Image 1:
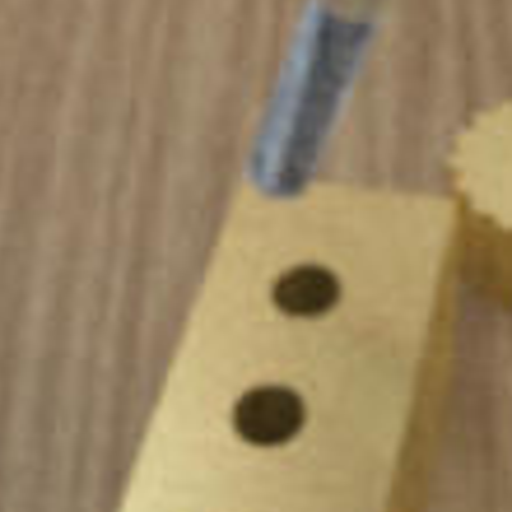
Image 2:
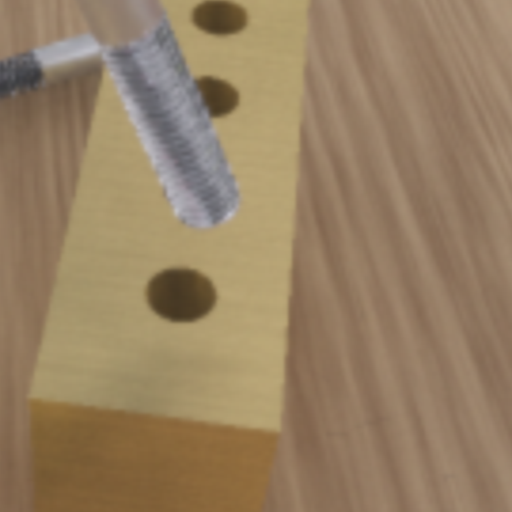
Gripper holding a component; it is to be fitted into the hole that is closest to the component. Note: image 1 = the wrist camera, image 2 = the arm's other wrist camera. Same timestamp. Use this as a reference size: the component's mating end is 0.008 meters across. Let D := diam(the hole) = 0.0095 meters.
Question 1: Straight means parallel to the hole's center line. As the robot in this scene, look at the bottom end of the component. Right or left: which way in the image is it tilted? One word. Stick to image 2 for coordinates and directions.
right

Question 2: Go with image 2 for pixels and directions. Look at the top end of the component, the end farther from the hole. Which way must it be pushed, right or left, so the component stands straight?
Right

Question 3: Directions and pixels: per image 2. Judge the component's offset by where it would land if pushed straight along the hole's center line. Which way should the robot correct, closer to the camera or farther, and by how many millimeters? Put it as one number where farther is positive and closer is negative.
+1.9 mm

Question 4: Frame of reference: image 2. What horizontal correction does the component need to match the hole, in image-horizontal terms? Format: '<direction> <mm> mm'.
left 2.3 mm
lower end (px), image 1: (276, 177)
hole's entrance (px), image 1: (306, 291)
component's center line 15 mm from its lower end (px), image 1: (311, 91)
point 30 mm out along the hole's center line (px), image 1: (281, 125)
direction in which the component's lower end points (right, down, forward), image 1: [-0.37, 0.60, 0.71]
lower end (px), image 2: (209, 205)
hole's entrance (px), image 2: (180, 294)
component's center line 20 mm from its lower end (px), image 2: (155, 84)
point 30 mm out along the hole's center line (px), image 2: (198, 125)
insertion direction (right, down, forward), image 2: [-0.01, 0.65, 0.76]
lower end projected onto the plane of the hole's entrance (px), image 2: (197, 307)
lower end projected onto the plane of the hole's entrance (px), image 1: (293, 278)
